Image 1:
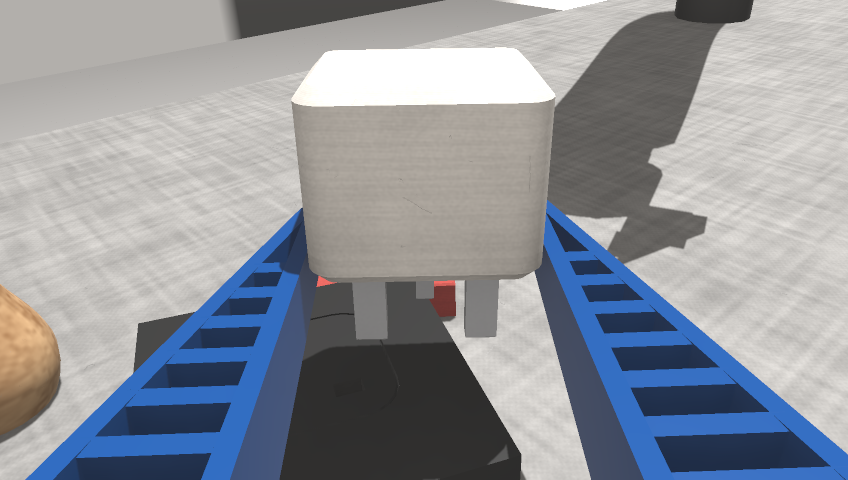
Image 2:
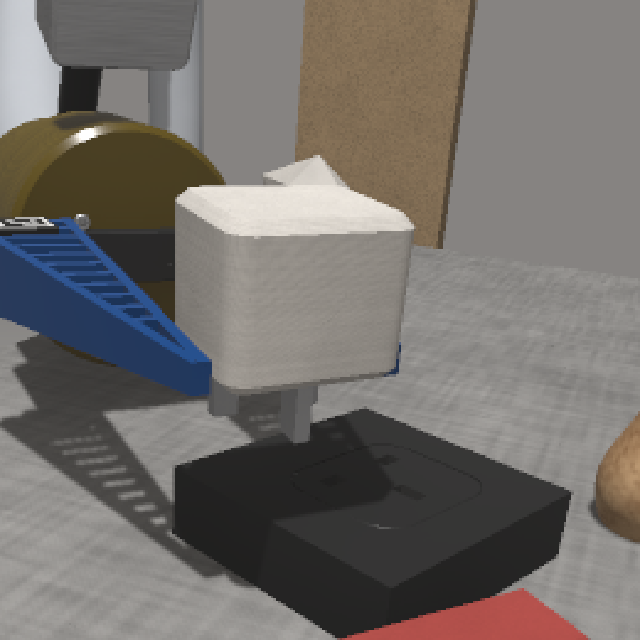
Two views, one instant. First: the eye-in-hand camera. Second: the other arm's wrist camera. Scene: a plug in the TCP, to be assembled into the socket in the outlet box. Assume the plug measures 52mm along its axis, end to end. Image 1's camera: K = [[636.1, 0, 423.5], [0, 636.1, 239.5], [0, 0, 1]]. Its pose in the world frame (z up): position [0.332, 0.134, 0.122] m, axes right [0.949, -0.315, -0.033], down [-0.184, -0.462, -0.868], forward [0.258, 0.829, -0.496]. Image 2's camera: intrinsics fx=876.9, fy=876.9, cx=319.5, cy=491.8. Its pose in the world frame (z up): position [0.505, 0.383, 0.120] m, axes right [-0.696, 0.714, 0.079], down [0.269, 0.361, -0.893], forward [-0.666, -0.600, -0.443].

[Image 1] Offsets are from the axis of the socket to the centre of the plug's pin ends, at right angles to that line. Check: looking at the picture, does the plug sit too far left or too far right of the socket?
Too far right
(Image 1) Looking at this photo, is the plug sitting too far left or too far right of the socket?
It's sitting too far right.
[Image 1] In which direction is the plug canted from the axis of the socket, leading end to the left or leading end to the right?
Left
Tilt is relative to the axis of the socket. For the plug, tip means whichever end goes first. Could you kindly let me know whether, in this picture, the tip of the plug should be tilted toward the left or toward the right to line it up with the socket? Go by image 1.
The tip should be tilted toward the right.
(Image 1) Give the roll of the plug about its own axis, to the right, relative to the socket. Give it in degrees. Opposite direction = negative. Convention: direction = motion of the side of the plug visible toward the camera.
-17.4
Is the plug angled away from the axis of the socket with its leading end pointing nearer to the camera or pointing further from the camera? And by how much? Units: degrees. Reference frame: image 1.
Nearer, 2.6°
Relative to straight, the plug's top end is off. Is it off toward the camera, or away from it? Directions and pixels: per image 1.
away
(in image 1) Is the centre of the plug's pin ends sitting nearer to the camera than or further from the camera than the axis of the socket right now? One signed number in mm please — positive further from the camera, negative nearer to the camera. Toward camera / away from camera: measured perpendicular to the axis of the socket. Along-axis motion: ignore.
-7.5
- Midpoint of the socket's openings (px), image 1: (294, 372)
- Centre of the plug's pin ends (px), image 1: (425, 308)
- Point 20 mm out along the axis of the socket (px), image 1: (282, 303)
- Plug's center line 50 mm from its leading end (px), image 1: (422, 78)
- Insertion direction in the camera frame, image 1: [0.03, 0.87, 0.50]
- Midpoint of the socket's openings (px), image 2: (387, 482)
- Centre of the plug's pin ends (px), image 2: (279, 423)
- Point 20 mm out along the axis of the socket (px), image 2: (396, 412)
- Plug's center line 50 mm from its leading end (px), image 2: (293, 212)
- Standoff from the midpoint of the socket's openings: 19.4 mm
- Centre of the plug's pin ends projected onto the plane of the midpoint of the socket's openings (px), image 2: (275, 495)
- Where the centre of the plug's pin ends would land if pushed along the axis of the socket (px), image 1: (428, 376)
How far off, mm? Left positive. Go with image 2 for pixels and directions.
28.6 mm
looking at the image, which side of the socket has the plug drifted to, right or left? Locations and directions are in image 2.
left
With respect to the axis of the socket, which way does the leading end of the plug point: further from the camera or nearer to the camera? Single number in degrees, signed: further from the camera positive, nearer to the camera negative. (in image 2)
3.1
